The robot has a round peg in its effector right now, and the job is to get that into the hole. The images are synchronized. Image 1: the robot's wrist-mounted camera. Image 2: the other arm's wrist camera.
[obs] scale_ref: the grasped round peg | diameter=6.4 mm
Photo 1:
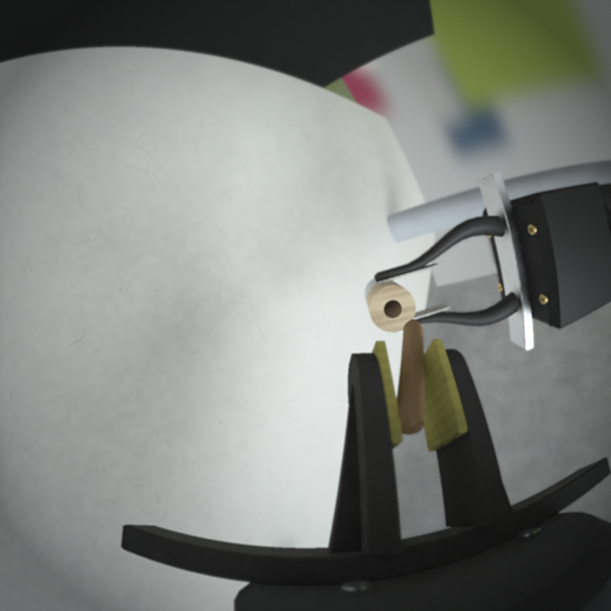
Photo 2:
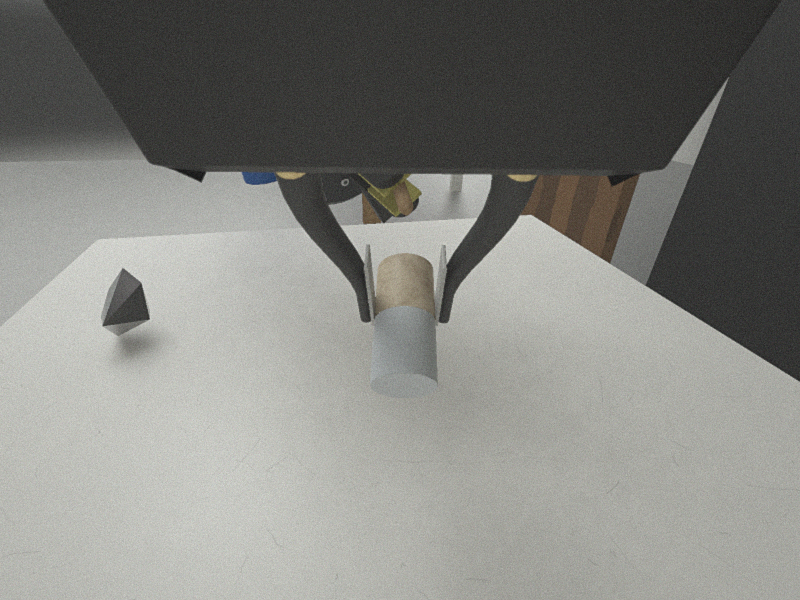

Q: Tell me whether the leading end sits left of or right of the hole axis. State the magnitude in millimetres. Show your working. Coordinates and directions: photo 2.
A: Leading end at (407, 211), hole at (405, 271)
Gap along the axis ≈ 28.9 mm
Pushed straight in, it lands at (406, 266)
Its miss has a component of 1.2 px right
Scale that way ≈ 2.7 px/mm
Offset = 1.2 / 2.7 = 0.4 mm
Answer: right, 0.4 mm
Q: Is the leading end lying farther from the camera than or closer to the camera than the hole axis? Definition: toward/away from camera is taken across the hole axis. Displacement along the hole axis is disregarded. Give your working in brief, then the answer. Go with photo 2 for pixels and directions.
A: Photo 2: leading end at (407, 211), hole at (405, 271)
Photo 1: leading end at (413, 323), hole at (392, 309)
Let g be the gap along the axis, d the offset away from photo 2's camera, and s the offset to the right in photo 2
s ≈ 0.4 mm
In photo 2 it looks 24.5 mm out along the axis: 0.79 g - 0.62 d = 24.5
In photo 1 it looks 2.7 mm across the axis (right is positive): -0.94 d + 0.35 s = 2.7
Solving: g = 28.9 mm, d = -2.7 mm
Answer: closer
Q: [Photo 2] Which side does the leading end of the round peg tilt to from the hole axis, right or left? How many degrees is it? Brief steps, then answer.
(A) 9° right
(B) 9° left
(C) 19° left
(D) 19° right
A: Leading end at (407, 211)
20 mm back along its center line: (400, 190)
If it were straight, that would be at (407, 179)
The difference has a component of 7.4 px left
At about 2.25 px/mm, that's 7.4 / 2.25 = 3.3 mm
Its tail end leans asin(3.3 / 20) = 9° that way, so its leading end points right
Answer: A
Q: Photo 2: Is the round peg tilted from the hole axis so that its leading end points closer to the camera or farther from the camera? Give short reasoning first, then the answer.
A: Leading end at (407, 211)
20 mm back along its center line: (400, 190)
If it were straight, that would be at (407, 179)
The difference has a component of 9.2 px farther from the camera
At about 1.81 px/mm, that's 9.2 / 1.81 = 5.1 mm
Its tail end leans asin(5.1 / 20) = 15° that way, so its leading end points closer to the camera
Answer: closer
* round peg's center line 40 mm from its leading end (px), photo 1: (409, 413)
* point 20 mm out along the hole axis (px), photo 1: (400, 320)
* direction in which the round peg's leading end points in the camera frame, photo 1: [0.35, -0.41, 0.84]
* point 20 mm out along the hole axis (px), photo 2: (405, 232)
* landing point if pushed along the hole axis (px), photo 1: (398, 306)
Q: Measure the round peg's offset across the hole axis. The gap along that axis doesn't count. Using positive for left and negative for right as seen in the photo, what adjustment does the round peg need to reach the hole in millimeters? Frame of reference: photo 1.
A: +2.5 mm
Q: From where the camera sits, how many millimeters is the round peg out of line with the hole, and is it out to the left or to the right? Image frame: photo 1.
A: 2.5 mm, to the right
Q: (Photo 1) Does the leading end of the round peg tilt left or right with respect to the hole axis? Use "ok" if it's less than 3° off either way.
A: right
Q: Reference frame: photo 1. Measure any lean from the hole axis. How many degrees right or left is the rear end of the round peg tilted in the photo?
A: 11° left.
